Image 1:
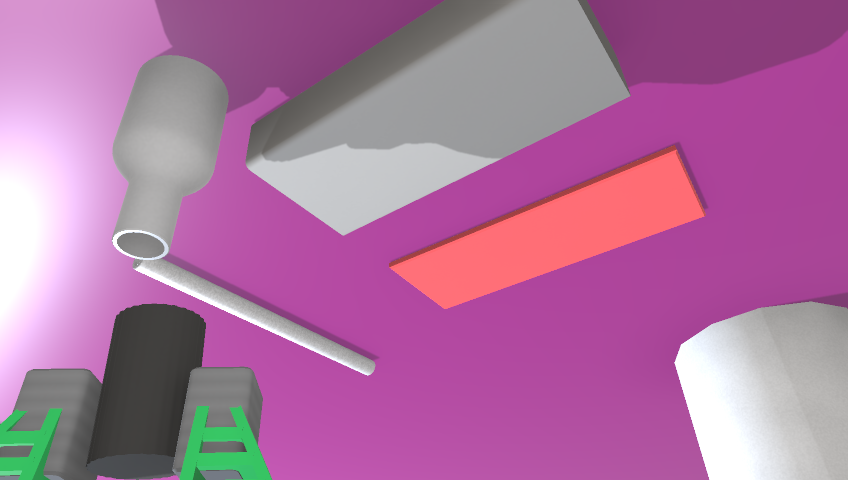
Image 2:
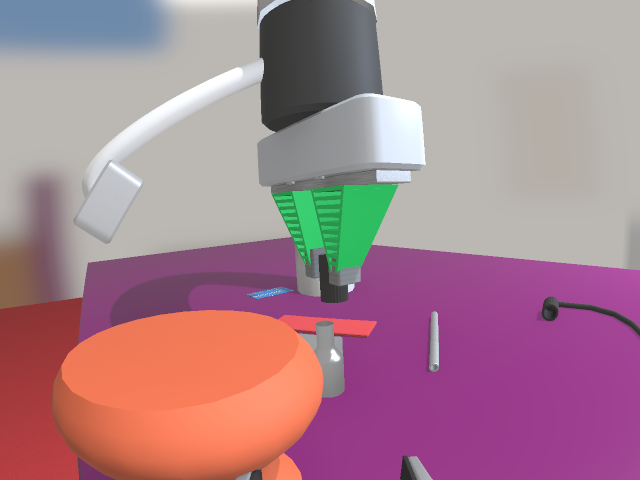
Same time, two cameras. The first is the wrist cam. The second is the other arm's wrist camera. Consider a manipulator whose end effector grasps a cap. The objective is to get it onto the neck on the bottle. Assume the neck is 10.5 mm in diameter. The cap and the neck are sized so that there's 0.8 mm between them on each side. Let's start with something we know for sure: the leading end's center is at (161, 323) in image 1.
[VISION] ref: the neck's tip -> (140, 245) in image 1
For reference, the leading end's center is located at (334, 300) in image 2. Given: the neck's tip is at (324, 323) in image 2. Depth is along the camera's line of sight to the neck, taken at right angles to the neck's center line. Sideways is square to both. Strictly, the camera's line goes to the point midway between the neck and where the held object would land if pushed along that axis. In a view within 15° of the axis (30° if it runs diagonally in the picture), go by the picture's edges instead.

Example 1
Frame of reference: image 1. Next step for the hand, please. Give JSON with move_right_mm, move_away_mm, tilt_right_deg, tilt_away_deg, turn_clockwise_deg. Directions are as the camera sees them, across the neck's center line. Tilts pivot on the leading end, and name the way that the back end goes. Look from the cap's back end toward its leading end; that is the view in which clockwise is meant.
{"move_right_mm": -7.0, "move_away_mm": -8.0, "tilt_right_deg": -4, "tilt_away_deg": -1, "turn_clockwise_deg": 0}
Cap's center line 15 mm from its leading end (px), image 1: (150, 397)
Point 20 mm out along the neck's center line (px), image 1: (115, 338)
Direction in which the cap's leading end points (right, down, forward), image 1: [-0.10, -0.83, 0.55]
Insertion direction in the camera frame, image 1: [-0.05, -0.81, 0.59]
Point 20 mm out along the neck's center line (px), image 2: (322, 290)
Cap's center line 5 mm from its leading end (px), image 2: (334, 291)
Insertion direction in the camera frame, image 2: [0.05, 0.99, 0.11]
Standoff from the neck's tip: 11.6 mm
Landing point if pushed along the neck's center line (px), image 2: (335, 318)
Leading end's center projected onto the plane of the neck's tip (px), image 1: (173, 273)
